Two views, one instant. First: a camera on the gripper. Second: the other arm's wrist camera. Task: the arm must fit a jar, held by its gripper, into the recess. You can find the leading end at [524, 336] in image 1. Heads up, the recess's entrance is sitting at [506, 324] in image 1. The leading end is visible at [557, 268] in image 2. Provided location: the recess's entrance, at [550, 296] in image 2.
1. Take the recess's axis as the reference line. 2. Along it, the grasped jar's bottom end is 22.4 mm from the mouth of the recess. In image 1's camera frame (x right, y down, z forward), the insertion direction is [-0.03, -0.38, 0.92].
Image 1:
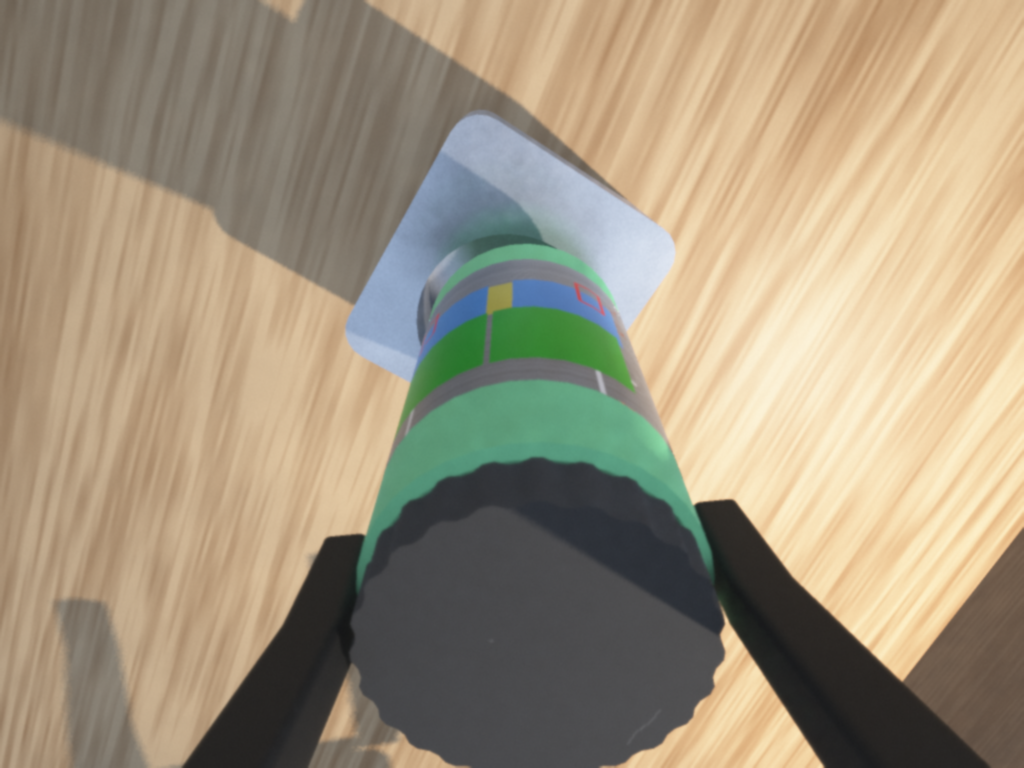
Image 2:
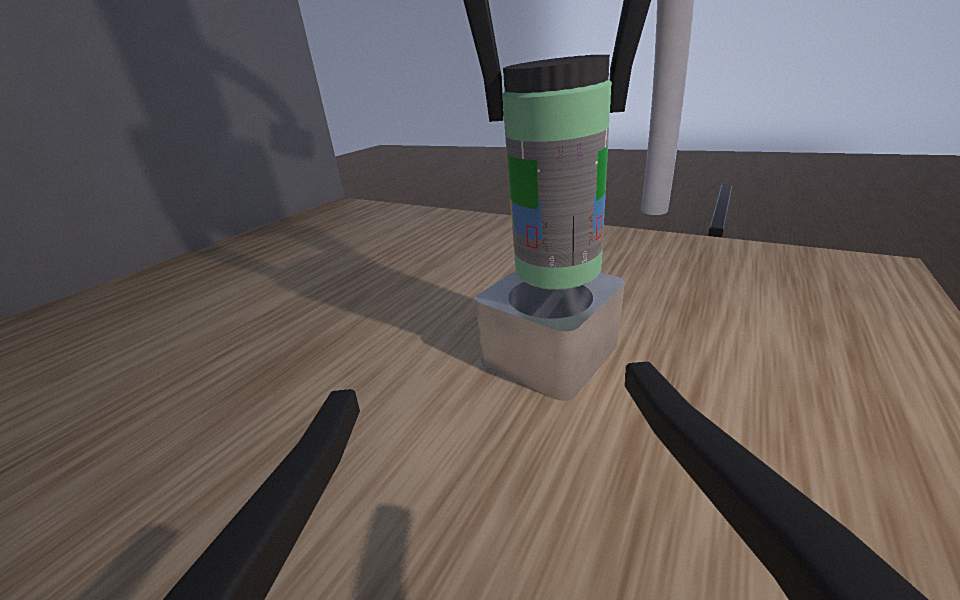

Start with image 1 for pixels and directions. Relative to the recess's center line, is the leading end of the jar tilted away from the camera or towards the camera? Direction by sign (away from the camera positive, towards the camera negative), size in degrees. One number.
-3

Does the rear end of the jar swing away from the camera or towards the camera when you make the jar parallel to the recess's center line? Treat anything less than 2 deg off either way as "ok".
Towards

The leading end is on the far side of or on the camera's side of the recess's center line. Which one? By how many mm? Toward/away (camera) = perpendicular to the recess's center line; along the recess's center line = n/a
2.1 mm to the camera's side

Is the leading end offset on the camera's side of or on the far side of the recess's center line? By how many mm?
2.1 mm to the camera's side

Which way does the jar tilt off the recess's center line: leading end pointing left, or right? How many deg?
2 deg right

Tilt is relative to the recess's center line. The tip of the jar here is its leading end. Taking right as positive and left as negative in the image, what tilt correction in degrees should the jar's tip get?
-2°

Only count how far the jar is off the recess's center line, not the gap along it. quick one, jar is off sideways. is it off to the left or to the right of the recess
to the right

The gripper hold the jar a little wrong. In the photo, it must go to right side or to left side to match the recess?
Left side
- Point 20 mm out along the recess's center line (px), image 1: [508, 341]
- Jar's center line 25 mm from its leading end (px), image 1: [525, 367]
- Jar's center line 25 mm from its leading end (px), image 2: [557, 238]
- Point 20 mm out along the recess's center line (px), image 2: [550, 273]
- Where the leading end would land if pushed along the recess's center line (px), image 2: [557, 294]
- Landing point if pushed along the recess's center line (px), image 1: [521, 316]

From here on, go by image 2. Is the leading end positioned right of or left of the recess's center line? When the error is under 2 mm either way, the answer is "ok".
Right

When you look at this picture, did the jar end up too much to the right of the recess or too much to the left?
right
